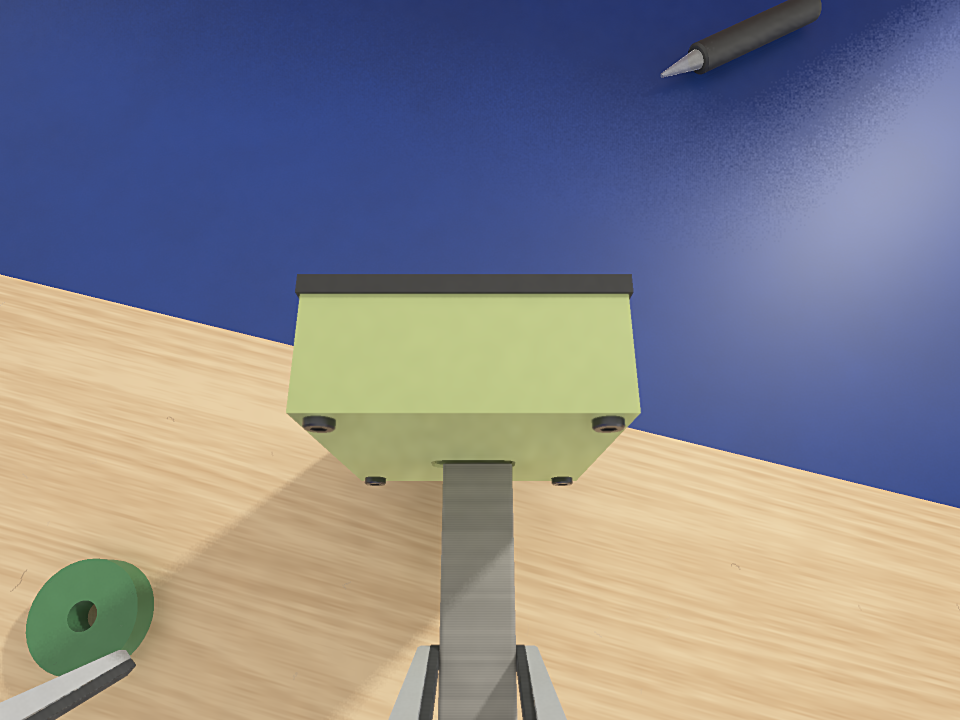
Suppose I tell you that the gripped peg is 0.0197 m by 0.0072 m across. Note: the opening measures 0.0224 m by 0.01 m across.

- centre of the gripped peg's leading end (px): (477, 464)
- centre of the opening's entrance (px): (473, 464)
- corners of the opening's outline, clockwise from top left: (433, 460), (513, 460), (511, 467), (435, 467)
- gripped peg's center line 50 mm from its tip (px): (477, 658)
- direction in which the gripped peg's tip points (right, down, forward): [0.00, -0.93, 0.36]
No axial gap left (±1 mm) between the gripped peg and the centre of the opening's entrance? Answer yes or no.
yes
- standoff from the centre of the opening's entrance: 0.2 mm
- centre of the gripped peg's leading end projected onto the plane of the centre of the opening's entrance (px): (477, 464)
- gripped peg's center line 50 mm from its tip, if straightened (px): (477, 658)
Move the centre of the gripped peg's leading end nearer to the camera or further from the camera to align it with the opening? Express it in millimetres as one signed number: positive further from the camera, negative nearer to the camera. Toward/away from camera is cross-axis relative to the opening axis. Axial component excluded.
0.1
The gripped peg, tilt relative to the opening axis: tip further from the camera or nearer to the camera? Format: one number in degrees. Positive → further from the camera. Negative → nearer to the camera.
0
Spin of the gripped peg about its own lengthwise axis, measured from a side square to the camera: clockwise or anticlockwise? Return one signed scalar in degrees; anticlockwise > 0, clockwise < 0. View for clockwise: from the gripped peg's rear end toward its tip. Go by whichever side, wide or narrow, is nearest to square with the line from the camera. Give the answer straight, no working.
0
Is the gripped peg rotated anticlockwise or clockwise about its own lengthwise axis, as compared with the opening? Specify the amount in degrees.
0 deg
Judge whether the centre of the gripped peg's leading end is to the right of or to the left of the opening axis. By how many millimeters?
right, 1.2 mm
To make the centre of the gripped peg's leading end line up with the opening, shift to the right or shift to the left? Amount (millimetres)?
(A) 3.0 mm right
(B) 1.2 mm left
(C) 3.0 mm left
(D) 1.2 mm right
B
